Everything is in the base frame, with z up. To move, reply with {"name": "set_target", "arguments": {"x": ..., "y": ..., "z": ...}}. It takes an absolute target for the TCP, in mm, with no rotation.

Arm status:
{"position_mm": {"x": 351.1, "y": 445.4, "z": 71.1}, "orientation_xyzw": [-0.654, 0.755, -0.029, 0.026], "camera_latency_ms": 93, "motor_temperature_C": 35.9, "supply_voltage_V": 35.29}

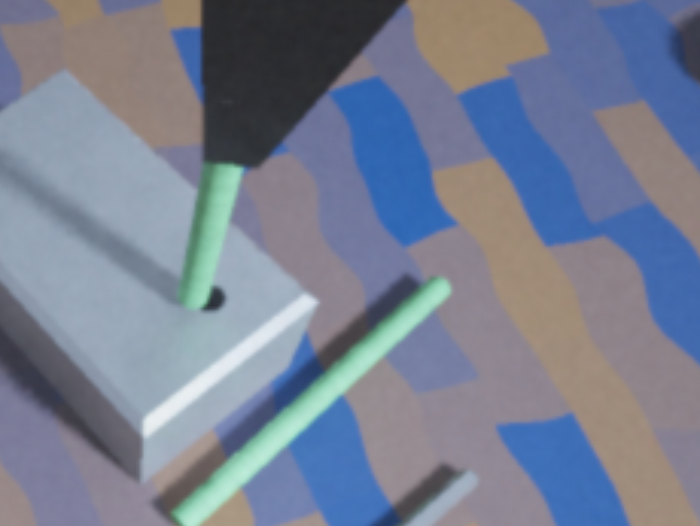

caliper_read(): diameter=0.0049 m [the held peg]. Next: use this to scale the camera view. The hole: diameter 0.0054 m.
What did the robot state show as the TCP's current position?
{"x": 351.1, "y": 445.4, "z": 71.1}
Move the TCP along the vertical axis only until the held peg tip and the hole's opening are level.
{"name": "set_target", "arguments": {"x": 351.1, "y": 445.4, "z": 68.7}}
